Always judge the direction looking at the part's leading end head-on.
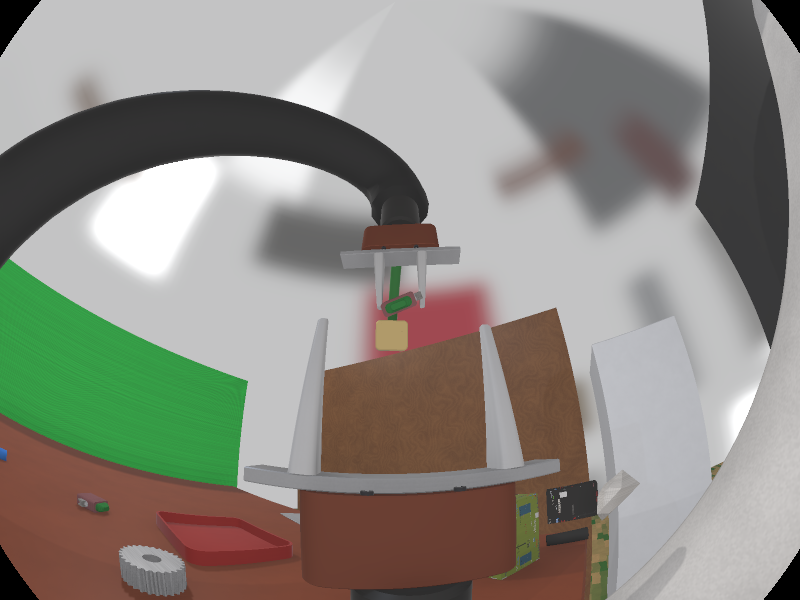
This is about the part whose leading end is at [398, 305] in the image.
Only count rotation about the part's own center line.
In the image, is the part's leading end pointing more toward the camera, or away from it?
toward
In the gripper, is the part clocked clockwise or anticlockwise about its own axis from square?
anticlockwise
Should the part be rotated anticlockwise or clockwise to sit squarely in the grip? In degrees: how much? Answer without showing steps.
clockwise, 20°
